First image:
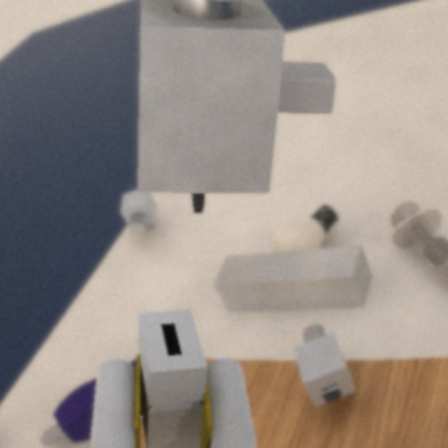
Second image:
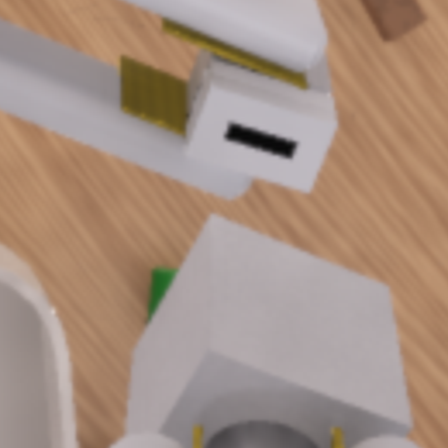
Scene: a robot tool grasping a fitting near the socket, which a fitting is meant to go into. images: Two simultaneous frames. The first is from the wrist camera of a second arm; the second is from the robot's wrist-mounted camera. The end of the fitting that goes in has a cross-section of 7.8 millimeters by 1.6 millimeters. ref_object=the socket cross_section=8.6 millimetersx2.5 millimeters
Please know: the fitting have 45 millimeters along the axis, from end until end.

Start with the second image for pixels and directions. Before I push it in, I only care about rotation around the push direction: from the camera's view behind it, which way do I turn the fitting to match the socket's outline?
Counterclockwise
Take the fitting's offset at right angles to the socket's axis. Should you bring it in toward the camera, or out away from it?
In toward the camera
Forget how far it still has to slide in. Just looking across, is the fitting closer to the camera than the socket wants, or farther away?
farther away
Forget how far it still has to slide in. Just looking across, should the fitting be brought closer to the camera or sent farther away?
closer
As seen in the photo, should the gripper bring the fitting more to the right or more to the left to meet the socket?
It should bring it more to the right.
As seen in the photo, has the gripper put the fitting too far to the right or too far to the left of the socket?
It has put it too far to the left.
